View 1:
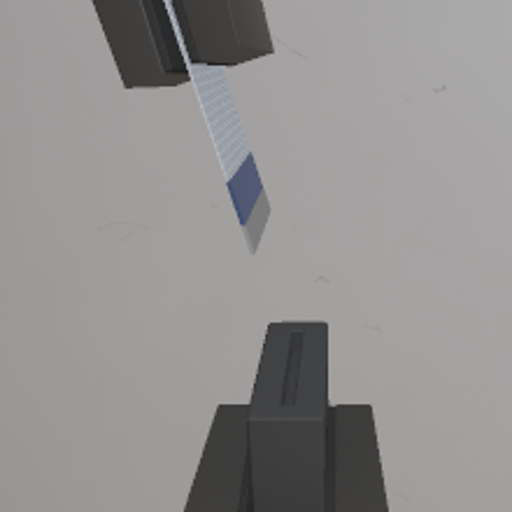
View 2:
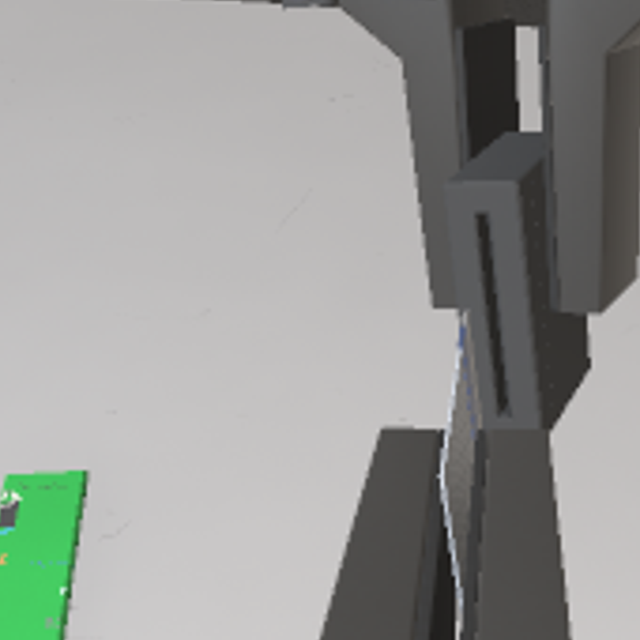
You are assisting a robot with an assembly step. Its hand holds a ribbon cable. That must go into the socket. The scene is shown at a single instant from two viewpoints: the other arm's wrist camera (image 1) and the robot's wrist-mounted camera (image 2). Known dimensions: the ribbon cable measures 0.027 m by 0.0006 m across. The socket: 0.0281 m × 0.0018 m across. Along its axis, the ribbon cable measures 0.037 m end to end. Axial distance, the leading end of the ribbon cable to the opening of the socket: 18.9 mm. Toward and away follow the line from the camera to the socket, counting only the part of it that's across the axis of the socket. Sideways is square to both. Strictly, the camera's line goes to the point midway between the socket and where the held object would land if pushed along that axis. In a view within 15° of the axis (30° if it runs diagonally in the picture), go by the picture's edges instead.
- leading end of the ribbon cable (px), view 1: [262, 230]
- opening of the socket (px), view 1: [292, 363]
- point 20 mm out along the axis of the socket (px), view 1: [289, 229]
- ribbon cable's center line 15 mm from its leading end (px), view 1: [228, 132]
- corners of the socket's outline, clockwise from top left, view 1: [291, 329], [302, 329], [293, 404], [279, 404]
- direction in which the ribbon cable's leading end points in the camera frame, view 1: [0.29, 0.85, 0.44]
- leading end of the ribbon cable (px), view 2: [478, 419]
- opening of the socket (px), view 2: [493, 319]
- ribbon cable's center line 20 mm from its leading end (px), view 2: [470, 507]
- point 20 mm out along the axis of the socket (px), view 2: [437, 387]
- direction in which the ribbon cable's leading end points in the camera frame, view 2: [-0.04, -0.50, 0.87]
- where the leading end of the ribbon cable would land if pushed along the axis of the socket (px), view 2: [528, 351]
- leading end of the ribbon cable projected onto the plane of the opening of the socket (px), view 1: [266, 352]

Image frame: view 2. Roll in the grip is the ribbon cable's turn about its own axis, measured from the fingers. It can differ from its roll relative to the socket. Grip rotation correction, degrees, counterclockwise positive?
-6°

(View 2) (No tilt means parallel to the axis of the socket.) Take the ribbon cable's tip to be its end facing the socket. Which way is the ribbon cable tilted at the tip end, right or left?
Left

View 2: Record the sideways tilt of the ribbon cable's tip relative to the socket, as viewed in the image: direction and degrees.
Left, 13°

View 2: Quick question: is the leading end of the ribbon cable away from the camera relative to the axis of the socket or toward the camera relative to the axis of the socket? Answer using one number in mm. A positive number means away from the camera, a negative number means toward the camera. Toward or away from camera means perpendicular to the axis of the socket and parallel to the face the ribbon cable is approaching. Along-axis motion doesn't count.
0.7

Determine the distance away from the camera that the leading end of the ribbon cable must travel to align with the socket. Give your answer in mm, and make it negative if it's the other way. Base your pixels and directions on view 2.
-0.7

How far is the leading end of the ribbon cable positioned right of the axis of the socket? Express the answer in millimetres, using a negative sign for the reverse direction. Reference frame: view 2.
6.0

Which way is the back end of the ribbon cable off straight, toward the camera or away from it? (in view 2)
Toward the camera, by 11°.

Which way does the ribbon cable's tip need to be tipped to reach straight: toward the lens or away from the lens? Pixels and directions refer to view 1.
Away from the lens, by 2°.
